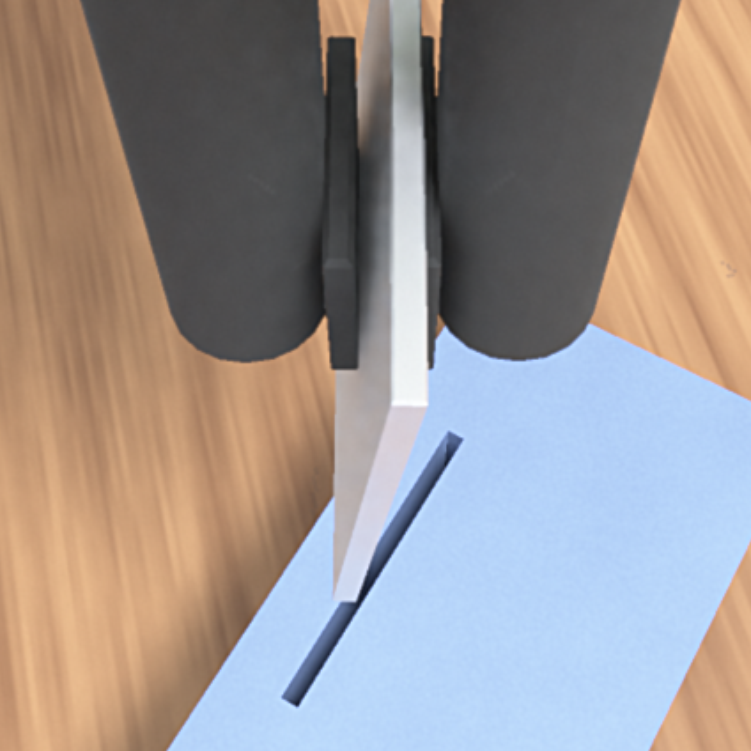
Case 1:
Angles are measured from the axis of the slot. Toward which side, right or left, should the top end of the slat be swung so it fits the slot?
left
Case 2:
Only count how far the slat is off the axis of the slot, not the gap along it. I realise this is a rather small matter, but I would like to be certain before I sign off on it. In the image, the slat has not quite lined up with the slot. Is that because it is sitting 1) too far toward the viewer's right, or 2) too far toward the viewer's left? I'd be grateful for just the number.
2
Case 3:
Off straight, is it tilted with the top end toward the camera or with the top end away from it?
Top toward
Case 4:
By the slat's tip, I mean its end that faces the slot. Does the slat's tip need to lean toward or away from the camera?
It needs to lean toward the camera.
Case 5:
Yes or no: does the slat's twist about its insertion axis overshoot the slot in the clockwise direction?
No
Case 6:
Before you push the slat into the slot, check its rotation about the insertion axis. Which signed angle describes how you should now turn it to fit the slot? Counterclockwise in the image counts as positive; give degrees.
-31°
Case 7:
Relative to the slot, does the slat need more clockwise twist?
Yes.
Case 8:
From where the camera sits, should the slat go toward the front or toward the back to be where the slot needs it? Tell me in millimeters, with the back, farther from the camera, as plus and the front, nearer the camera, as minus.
-1.9 mm
